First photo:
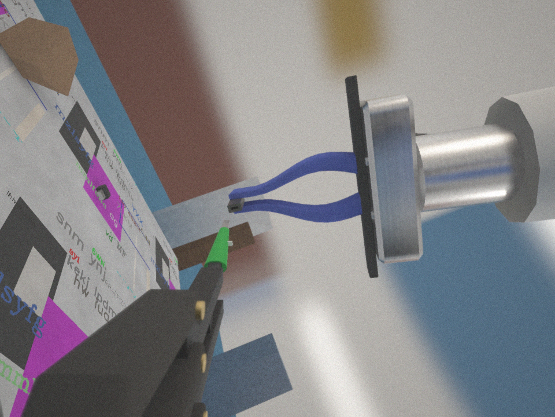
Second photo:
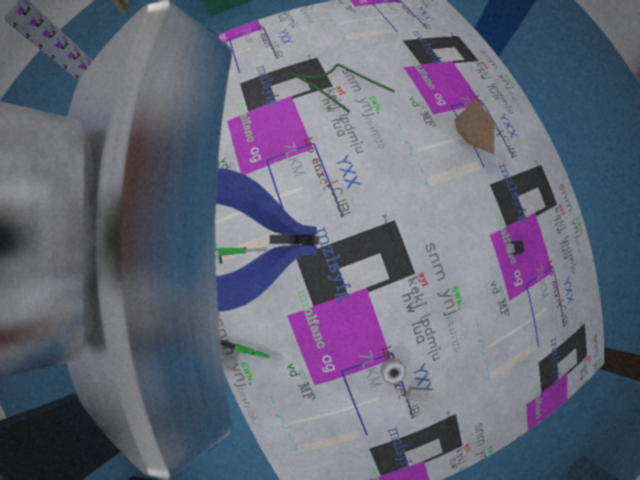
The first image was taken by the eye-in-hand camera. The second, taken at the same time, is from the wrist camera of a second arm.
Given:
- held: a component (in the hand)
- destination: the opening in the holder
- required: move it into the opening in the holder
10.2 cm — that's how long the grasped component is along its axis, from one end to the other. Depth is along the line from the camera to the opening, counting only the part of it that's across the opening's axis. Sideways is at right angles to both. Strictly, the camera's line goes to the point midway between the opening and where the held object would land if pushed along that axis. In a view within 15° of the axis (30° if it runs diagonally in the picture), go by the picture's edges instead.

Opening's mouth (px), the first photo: (234, 208)
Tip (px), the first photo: (226, 221)
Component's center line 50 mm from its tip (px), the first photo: (217, 258)
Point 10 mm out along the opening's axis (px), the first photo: (233, 212)
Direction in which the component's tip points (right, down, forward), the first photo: [-0.05, -0.34, 0.94]
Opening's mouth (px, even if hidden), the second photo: (272, 239)
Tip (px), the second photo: (266, 249)
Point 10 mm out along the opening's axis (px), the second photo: (257, 239)
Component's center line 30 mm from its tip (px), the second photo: (224, 251)
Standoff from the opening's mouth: 6.9 mm
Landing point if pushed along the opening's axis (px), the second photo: (276, 249)
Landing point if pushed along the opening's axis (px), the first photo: (227, 217)
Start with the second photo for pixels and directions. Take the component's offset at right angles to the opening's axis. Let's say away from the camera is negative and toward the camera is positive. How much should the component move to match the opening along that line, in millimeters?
+6.0 mm
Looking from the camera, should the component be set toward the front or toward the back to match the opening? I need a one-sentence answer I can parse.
It should be set toward the front.
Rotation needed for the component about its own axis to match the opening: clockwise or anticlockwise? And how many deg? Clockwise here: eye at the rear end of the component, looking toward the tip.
Hard to tell from this view: somewhere between 8 degrees anticlockwise and 41 degrees anticlockwise. I'd look again from closer, or from another side.
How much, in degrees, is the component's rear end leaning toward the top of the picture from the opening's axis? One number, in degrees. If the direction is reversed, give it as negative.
-5
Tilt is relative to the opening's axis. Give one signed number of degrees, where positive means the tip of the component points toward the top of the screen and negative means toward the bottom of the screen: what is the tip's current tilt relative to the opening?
5
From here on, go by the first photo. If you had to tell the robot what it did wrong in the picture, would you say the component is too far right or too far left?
I'd say it's too far left.
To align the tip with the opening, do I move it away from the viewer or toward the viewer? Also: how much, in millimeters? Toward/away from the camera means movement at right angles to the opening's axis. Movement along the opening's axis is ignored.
Toward, 7.9 mm
